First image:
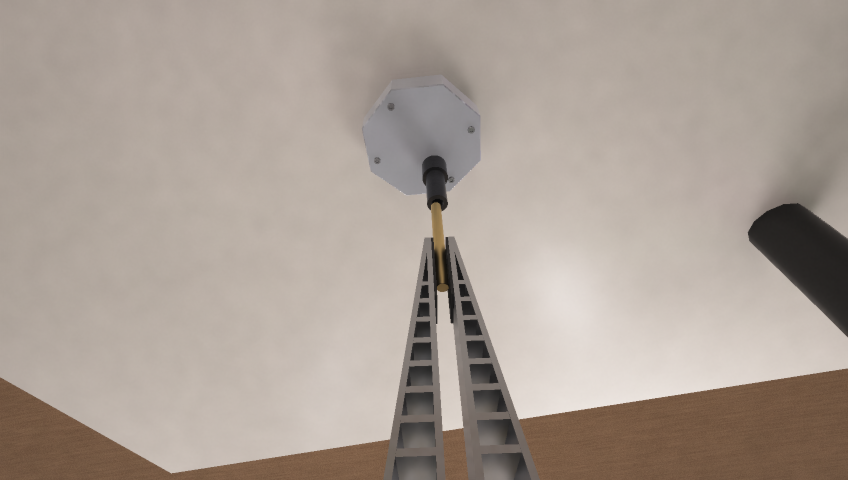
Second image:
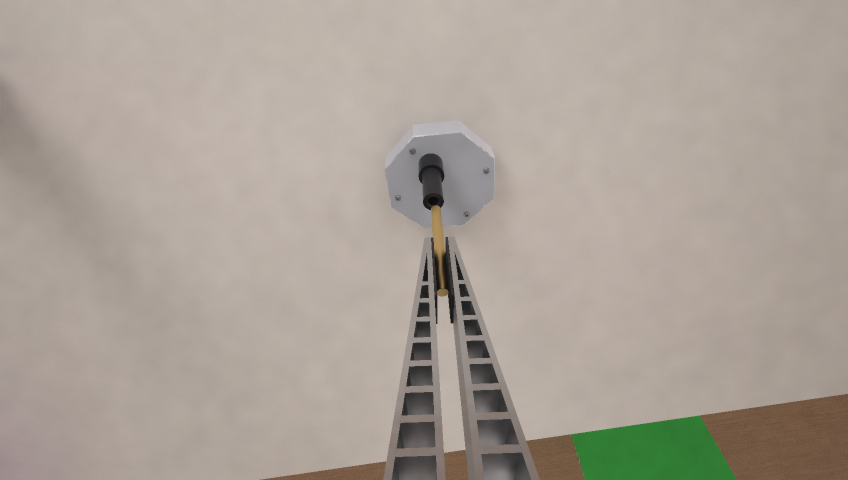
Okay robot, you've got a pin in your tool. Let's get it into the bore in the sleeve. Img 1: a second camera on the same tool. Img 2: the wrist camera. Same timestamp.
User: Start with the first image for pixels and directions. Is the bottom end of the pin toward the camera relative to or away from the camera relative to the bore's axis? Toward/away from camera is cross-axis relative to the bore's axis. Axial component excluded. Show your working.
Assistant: The first image: tip at [435, 206], bore at [437, 203]
The second image: tip at [435, 209], bore at [433, 201]
Let g be the gap along the axis, d the offset away from the first image's camera, and s the offset to the right in the first image
s ≈ -1.0 mm
In the first image it looks 1.2 mm out along the axis: 0.56 g + 0.83 d = 1.2
In the second image it looks 4.1 mm out along the axis: 0.56 g - 0.83 d + 0.01 s = 4.1
Solving: g = 4.7 mm, d = -1.8 mm
Answer: toward
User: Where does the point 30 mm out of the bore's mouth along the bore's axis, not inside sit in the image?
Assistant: [440, 238]
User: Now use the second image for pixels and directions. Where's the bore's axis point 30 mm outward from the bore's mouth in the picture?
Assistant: [436, 236]
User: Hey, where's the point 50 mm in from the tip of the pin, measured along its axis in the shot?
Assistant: [441, 275]
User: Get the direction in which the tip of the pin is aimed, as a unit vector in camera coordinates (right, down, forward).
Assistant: [-0.02, -0.64, 0.77]
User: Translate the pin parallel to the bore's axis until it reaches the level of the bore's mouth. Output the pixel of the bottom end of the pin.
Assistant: [435, 204]
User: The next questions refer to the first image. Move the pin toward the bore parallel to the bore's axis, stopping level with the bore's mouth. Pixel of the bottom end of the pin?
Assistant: [435, 201]
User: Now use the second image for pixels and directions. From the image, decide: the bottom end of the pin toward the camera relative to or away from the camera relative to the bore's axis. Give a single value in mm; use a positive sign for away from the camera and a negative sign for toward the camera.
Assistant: 1.7
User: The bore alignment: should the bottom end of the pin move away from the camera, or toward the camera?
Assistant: toward
